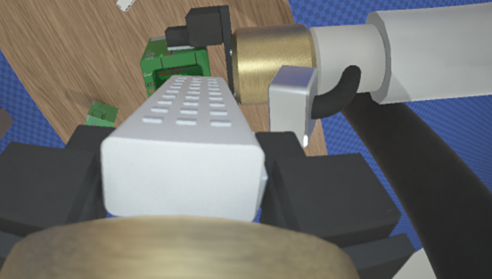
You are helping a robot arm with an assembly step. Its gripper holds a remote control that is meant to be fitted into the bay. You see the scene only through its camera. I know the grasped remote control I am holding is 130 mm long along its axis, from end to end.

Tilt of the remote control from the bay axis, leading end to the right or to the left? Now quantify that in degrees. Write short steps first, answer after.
Leading end at [196, 91]
50 mm back along its center line: [193, 108]
If it were straight, that would be at [198, 140]
The difference has a component of 6.0 px to the left
At about 2.09 px/mm, that's 6.0 / 2.09 = 2.9 mm
Its rear end leans asin(2.9 / 50) = 3° that way, so its leading end points to the right
Answer: 3° right
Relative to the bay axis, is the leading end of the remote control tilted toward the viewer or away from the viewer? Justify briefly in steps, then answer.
If it were straight, the remote control would be seen about 29° from end-on
It's seen about 9° from end-on
Its rear end leans 29 - 9 = 20° toward the viewer, so its leading end points away from the viewer
Answer: away
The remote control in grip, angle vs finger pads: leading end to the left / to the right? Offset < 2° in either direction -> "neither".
right
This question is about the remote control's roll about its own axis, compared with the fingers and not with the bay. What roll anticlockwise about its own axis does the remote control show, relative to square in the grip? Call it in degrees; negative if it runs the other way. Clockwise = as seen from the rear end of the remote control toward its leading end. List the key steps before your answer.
Across its leading end, its midline runs from [170, 90] to [223, 92]
Square in the fingers, that would run from [170, 90] to [223, 92]
So it's rolled about 0°
Answer: 0
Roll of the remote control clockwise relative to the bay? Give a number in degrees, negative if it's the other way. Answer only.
10
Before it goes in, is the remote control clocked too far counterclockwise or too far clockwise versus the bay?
clockwise
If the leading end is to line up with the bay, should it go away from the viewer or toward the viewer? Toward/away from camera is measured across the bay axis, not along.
away
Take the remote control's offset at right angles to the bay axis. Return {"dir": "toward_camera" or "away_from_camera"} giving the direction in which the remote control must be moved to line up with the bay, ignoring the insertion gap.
{"dir": "away_from_camera"}
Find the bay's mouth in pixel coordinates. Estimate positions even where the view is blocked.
[178, 81]
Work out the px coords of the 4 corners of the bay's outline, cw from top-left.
[150, 70], [201, 63], [205, 90], [156, 97]
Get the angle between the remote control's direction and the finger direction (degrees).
17
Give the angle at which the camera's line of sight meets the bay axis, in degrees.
27
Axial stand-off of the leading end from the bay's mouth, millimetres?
33.2 mm
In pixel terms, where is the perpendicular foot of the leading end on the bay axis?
[176, 103]
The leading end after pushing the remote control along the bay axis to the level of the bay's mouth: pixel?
[195, 69]
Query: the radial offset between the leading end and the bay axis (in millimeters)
16.0
